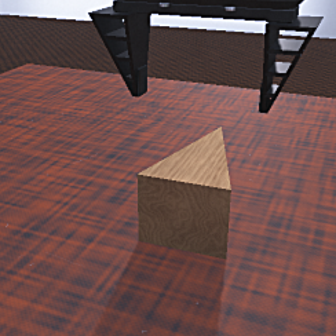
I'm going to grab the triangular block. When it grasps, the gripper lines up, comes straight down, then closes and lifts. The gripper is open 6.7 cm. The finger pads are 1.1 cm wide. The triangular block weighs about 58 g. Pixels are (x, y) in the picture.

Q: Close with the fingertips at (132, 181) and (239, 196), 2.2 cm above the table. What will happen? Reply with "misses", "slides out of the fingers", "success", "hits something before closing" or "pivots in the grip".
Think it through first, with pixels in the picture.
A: Way in: clear.
The fingers overlap it by 2.2 cm from their tips.
Width at the pads: 3.5 cm
Once gripped, the pads press on it about 15° from head-on.
Weight: about 58 g
Center of mass: (196, 193), 0.3 cm horizontally from the middle of where it's gripped
The pads can hold that.
Answer: success
